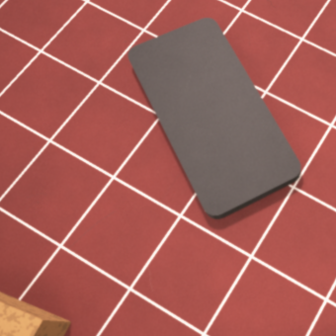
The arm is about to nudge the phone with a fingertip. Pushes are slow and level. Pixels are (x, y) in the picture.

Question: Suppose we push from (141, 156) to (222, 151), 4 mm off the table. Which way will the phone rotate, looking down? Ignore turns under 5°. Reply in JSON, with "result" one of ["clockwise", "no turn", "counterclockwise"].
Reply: {"result": "counterclockwise"}
